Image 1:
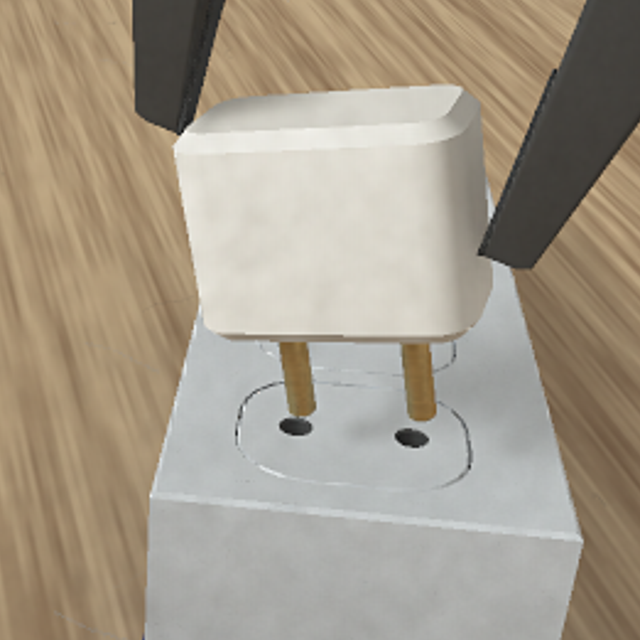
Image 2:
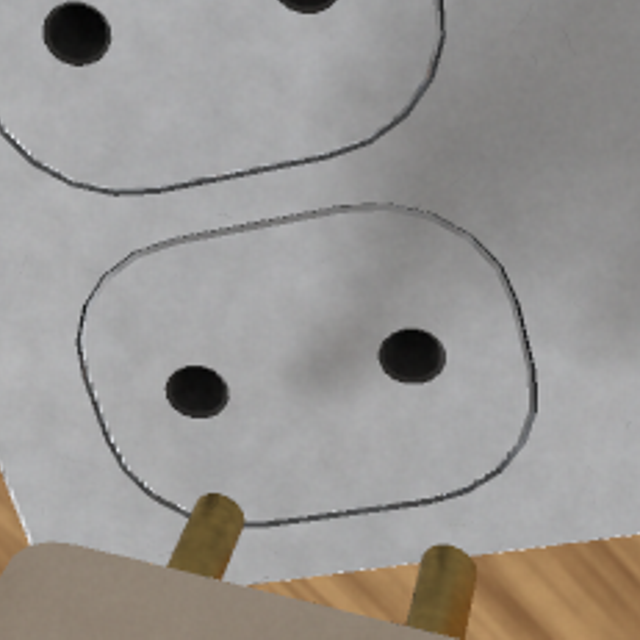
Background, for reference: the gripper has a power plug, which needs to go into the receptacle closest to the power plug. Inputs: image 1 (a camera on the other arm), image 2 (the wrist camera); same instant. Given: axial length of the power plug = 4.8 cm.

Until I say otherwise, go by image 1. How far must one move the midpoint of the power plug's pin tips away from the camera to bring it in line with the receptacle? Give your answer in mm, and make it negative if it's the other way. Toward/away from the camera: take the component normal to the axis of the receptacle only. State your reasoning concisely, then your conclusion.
Image 1: leading end at (361, 414), receptacle at (353, 432)
Image 2: leading end at (332, 535), receptacle at (302, 374)
Let g be the gap along the axis, d the offset away from image 1's camera, and s the offset to the right in image 1
s ≈ 0.9 mm
In image 1 it looks 2.9 mm out along the axis: 0.84 g + 0.54 d = 2.9
In image 2 it looks 12.6 mm out along the axis: 0.59 g - 0.79 d - 0.18 s = 12.6
Solving: g = 9.3 mm, d = -9.2 mm
Answer: 9.2

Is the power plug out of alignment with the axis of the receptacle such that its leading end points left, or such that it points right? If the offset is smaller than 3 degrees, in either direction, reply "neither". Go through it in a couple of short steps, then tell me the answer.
Leading end at (361, 414)
30 mm back along its center line: (339, 231)
If it were straight, that would be at (384, 234)
The difference has a component of 45.6 px left
At about 7.0 px/mm, that's 45.6 / 7.0 = 6.5 mm
Its back end leans asin(6.5 / 30) = 13° that way, so its leading end points right
Answer: right

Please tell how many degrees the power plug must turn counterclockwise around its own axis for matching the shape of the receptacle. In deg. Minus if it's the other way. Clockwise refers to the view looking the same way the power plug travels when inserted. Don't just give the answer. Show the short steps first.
Across its leading end, its midline runs from (290, 411) to (436, 417)
Matched to the receptacle, that would run from (287, 421) to (437, 407)
So it's rolled about 15° clockwise
Answer: 15

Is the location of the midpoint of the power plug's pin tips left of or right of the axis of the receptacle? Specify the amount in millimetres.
0.9 mm right

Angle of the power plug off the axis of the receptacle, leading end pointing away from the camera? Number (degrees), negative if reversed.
-2

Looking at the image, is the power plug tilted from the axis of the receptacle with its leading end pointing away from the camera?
no

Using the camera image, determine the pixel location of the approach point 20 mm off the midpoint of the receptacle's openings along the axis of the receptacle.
(366, 324)

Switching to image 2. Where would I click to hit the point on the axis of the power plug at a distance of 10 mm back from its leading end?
(302, 626)

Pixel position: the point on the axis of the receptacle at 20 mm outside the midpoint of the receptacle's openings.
(296, 540)

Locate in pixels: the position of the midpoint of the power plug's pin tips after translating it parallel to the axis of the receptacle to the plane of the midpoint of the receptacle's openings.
(332, 460)

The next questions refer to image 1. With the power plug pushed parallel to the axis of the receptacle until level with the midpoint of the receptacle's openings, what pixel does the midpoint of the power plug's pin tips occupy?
(355, 464)

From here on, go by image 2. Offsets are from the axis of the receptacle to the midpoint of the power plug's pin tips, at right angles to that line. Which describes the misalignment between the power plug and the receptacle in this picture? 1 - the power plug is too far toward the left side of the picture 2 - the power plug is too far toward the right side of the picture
2

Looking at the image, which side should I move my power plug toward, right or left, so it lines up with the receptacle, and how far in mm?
Left, 2.8 mm
